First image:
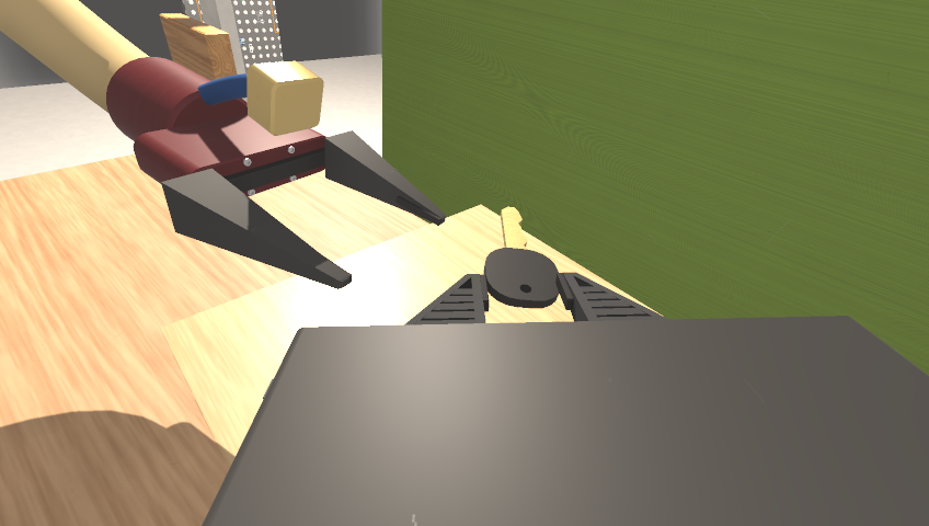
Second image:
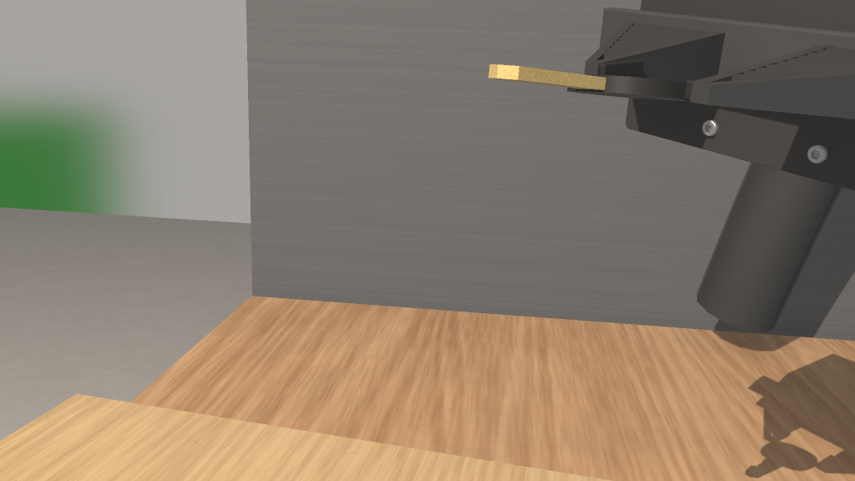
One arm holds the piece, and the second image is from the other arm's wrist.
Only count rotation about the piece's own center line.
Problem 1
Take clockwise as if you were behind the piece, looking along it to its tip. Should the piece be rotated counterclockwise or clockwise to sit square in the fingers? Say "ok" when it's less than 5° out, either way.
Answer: counterclockwise
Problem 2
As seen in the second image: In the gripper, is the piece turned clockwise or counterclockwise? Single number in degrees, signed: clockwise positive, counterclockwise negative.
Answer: -8
